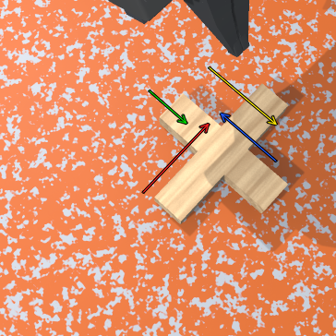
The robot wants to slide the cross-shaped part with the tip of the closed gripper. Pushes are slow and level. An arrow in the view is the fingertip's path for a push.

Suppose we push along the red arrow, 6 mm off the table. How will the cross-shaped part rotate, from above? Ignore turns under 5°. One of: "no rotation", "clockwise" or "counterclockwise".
clockwise
